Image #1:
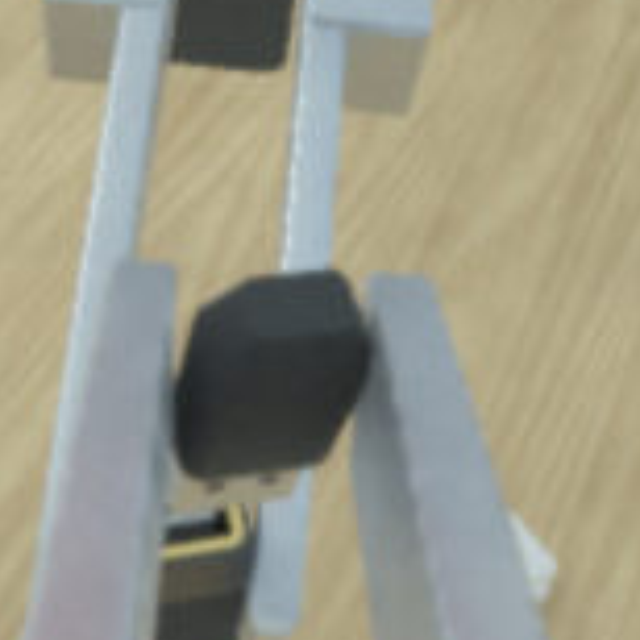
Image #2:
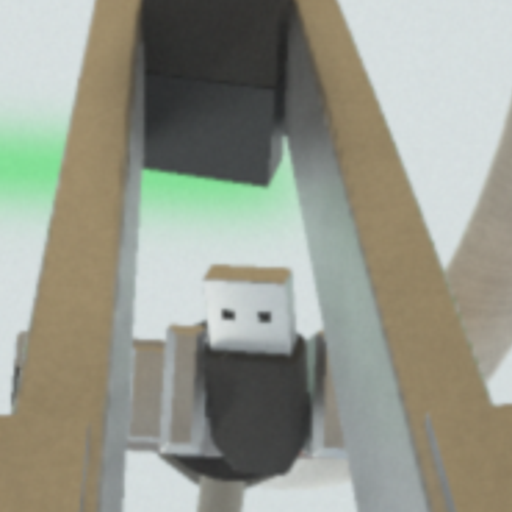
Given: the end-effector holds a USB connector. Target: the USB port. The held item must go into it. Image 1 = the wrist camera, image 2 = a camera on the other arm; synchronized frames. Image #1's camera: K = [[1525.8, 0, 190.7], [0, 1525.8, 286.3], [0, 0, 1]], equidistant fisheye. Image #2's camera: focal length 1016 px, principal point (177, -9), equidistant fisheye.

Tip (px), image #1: (226, 486)
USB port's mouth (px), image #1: (172, 524)
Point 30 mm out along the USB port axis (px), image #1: (172, 403)
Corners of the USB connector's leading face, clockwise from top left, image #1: (161, 474), (280, 458), (290, 499), (171, 516)
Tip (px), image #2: (247, 273)
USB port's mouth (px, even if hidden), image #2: (212, 163)
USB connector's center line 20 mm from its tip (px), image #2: (257, 388)
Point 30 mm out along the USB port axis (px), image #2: (204, 352)
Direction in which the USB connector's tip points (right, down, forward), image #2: [-0.11, -0.97, -0.23]
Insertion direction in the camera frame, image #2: [0.02, -0.96, -0.27]
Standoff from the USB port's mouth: 18.1 mm
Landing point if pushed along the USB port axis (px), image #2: (254, 155)
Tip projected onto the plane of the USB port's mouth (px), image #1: (221, 551)
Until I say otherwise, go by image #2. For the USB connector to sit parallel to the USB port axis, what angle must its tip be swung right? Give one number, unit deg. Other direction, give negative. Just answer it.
8
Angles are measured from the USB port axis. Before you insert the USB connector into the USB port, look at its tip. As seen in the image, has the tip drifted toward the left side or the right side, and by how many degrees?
The left side, 8 degrees
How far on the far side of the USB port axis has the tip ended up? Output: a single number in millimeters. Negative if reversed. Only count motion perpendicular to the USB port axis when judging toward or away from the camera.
3.0
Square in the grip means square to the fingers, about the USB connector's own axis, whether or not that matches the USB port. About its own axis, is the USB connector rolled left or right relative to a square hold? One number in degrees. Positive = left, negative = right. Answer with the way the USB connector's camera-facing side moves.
15
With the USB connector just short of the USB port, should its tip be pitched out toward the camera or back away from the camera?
Out toward the camera
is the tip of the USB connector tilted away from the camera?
yes
